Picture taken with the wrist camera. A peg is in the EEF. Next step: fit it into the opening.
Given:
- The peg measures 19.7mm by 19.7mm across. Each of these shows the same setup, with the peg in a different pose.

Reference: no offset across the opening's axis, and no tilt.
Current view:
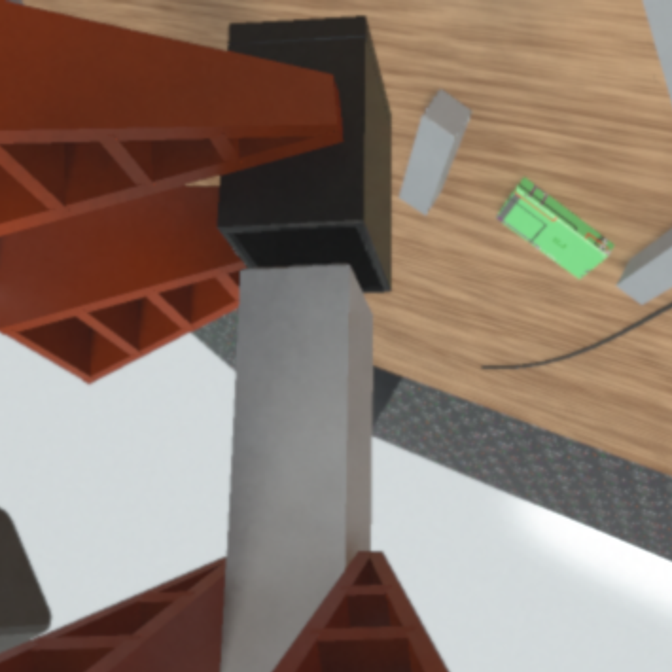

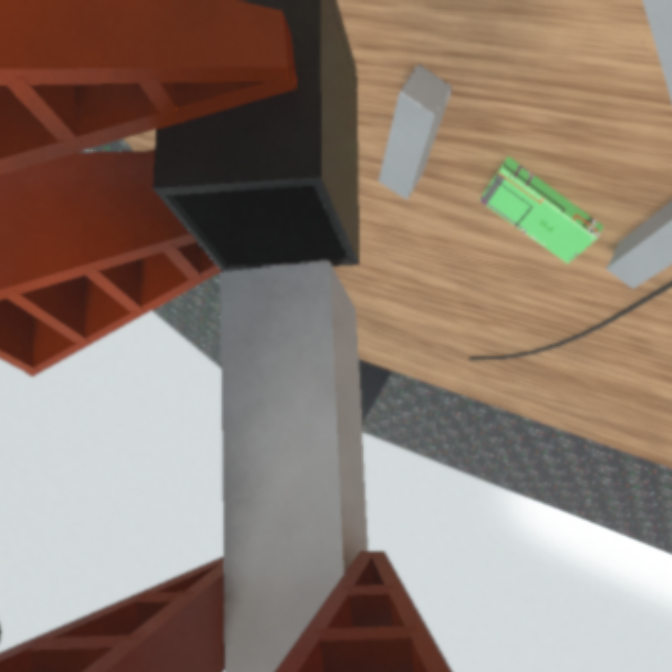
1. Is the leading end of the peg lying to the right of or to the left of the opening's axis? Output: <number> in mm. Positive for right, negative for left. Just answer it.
+4.5
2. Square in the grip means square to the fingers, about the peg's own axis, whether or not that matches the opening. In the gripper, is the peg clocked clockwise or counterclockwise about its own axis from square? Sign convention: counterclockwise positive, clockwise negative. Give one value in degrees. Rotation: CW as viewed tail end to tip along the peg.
0
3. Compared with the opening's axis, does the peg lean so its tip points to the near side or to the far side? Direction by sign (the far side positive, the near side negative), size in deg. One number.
0
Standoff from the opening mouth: 3.0 mm
